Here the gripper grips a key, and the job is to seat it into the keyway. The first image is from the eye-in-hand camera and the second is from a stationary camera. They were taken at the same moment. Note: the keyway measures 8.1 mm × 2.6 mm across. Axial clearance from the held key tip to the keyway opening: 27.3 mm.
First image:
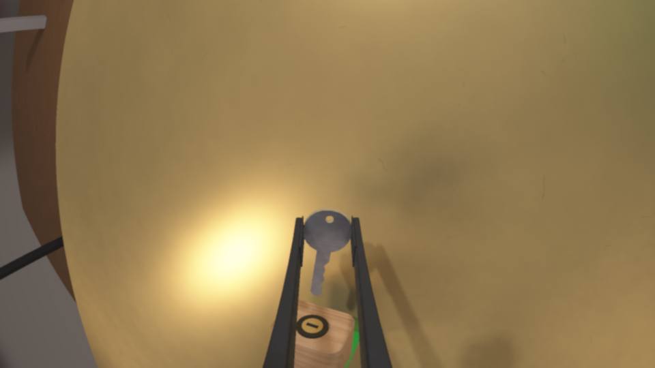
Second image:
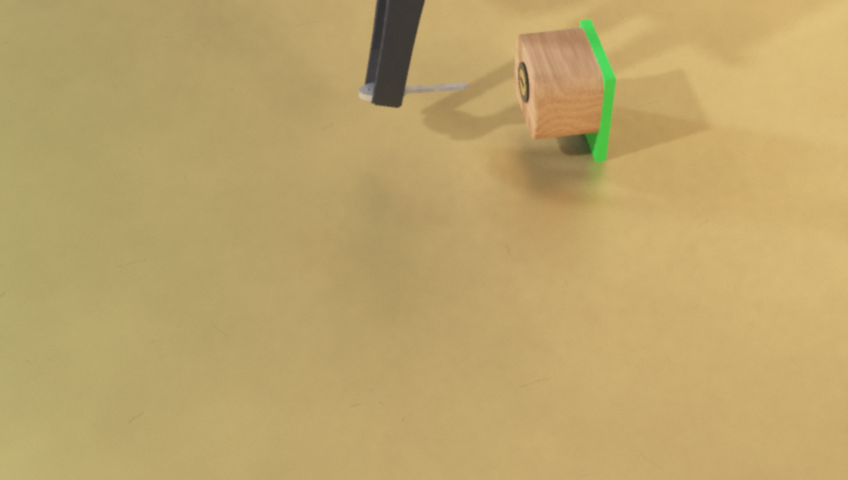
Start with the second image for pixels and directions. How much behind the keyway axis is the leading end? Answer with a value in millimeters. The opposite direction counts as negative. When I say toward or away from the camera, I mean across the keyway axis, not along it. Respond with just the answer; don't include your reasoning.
2.1

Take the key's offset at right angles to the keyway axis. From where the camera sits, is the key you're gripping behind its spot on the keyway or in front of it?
Behind

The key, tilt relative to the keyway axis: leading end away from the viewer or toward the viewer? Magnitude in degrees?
7.0° toward

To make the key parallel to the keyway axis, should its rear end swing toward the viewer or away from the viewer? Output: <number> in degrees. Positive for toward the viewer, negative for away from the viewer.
7.0

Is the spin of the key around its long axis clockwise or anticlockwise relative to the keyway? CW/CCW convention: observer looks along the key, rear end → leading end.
Anticlockwise

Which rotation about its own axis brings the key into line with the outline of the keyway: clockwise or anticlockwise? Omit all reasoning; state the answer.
Clockwise
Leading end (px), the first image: (316, 294)
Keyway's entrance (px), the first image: (312, 325)
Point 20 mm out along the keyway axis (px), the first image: (312, 302)
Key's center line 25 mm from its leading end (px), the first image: (322, 260)
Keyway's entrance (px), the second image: (522, 82)
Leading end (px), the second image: (468, 85)
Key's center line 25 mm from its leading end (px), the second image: (419, 88)
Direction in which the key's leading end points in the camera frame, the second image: [1.00, -0.06, 0.00]
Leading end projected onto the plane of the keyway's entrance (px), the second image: (521, 79)
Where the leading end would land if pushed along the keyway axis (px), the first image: (316, 326)

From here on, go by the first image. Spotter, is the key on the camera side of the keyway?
Yes

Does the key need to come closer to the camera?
No.
